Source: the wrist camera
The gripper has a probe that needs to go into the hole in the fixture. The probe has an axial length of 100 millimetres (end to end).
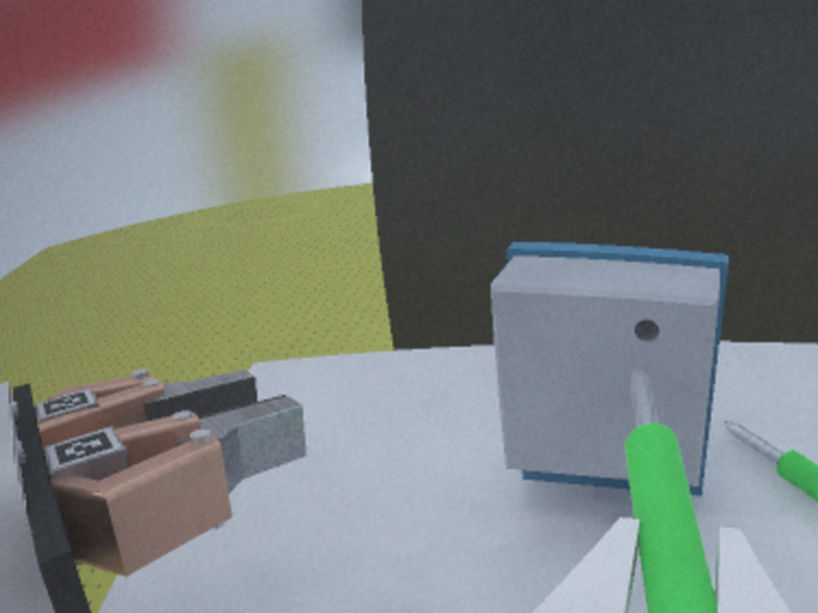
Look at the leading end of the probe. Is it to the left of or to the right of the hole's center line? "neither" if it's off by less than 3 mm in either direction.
neither
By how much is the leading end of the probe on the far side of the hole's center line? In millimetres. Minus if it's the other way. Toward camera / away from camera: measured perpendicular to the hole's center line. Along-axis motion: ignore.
7
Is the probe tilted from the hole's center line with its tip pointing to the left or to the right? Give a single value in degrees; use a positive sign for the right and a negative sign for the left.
-12
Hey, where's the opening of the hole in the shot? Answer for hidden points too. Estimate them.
(646, 330)
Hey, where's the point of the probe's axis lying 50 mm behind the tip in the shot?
(656, 471)
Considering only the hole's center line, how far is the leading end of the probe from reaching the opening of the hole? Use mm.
12 mm
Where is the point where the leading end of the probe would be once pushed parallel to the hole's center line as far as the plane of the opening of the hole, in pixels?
(640, 349)
